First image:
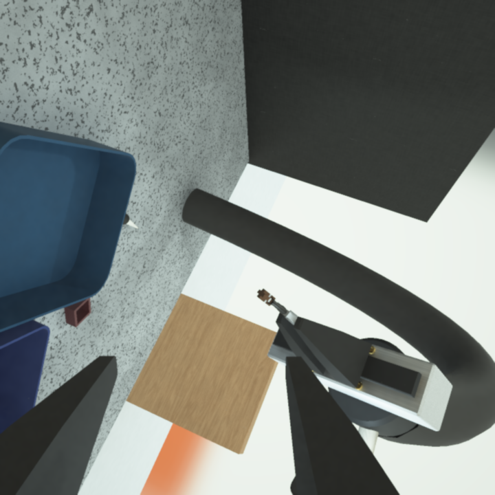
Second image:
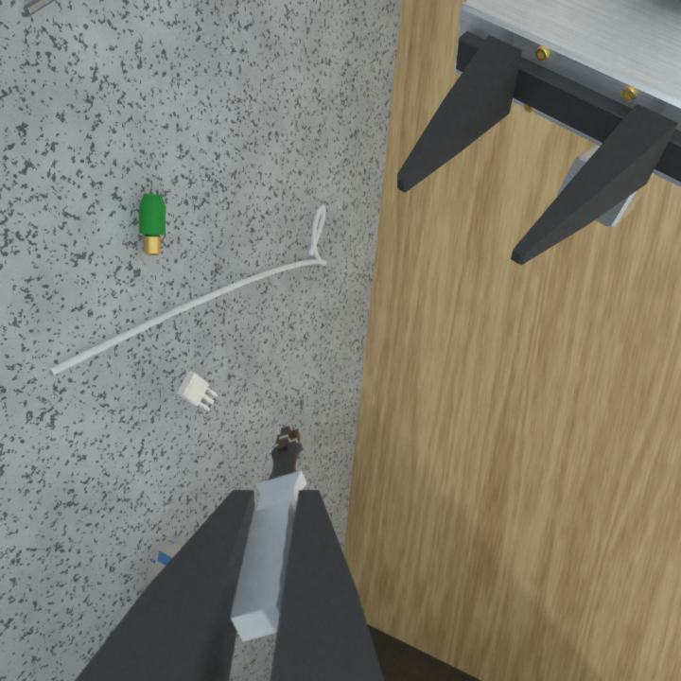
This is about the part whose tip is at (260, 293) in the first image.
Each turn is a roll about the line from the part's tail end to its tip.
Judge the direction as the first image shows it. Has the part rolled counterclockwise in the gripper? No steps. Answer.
No

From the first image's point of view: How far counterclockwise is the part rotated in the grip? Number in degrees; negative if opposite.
-19

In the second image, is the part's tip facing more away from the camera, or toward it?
Away
